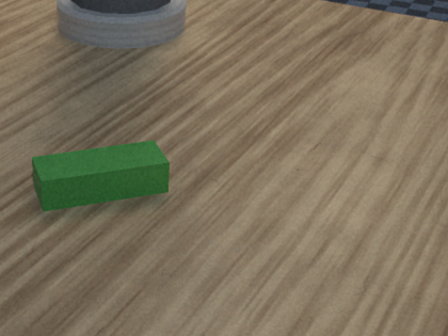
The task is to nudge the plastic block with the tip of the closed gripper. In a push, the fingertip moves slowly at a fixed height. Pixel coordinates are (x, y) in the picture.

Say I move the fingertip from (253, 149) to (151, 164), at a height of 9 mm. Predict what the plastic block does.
It slides along with almost no turn.
